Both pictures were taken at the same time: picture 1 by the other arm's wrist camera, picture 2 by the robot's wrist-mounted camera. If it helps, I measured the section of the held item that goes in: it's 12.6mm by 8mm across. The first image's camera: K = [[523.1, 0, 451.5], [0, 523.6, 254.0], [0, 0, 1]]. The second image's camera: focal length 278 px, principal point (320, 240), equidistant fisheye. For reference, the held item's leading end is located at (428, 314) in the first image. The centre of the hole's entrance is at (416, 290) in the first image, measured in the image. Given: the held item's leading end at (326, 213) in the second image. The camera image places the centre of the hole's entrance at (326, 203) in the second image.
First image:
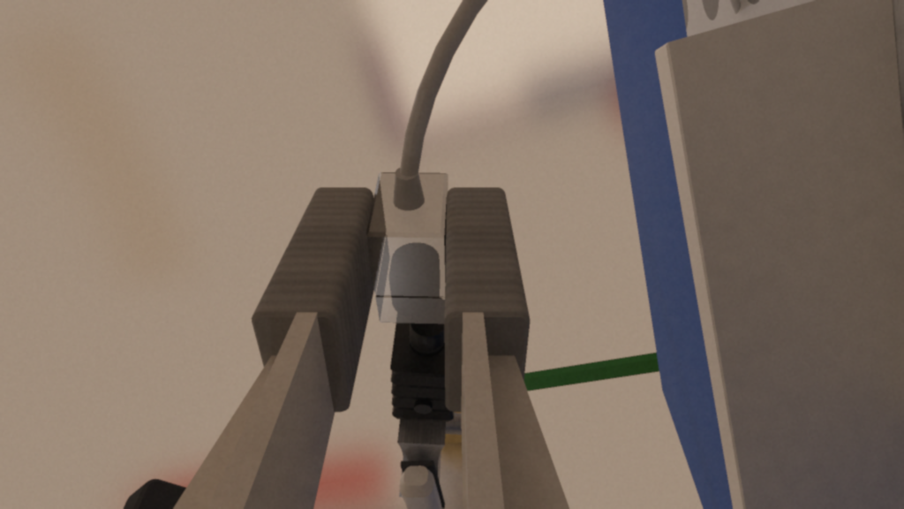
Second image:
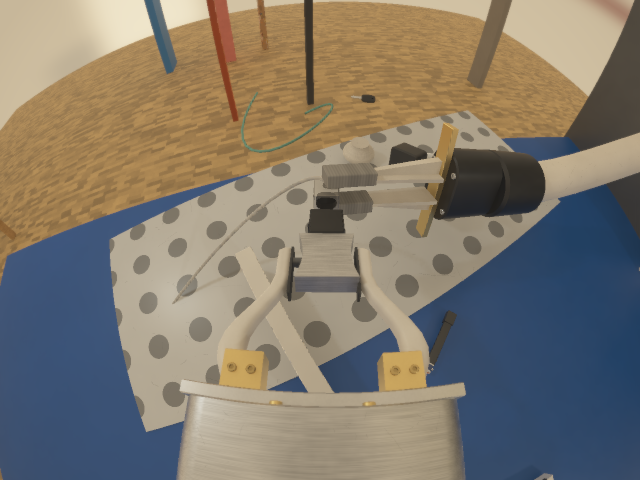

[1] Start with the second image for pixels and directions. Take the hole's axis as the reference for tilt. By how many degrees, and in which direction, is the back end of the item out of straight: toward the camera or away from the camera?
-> 4°, toward the camera

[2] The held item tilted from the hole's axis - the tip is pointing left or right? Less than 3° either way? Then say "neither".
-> neither

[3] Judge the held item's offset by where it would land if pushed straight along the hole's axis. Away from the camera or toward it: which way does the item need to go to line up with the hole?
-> toward

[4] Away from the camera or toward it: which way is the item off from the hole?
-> away

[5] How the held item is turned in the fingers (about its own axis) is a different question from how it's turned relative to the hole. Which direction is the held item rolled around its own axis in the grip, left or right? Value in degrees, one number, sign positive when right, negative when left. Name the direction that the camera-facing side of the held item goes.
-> 0
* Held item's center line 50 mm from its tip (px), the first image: (423, 424)
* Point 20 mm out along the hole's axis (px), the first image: (421, 346)
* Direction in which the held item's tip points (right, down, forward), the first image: [0.06, -0.71, -0.70]
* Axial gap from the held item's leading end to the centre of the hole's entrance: 8.0 mm
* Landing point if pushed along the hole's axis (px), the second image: (326, 206)
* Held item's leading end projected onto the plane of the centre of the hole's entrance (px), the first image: (427, 290)
